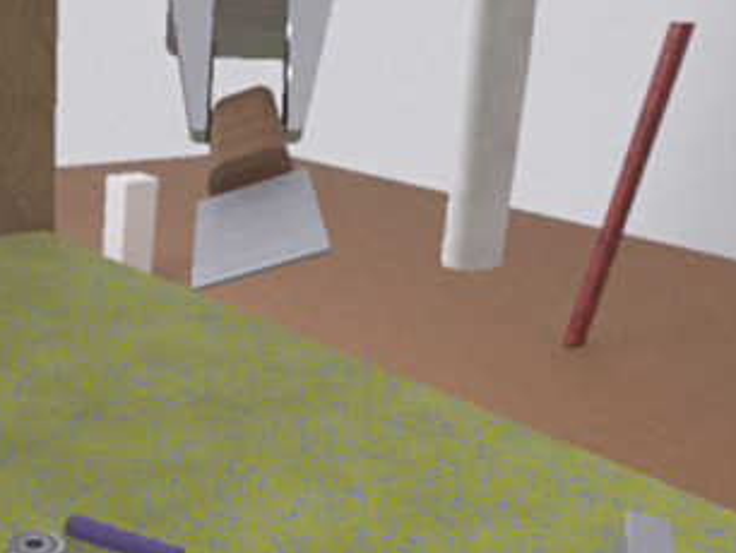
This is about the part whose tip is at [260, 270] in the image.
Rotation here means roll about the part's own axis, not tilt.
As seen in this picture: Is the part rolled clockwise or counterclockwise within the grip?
counterclockwise
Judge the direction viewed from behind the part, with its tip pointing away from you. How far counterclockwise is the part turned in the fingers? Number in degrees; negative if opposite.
-17.5
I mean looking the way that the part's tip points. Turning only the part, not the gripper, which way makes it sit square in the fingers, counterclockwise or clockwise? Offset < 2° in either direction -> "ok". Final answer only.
counterclockwise
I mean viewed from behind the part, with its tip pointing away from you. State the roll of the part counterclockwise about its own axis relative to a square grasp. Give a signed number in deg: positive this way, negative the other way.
-17.5
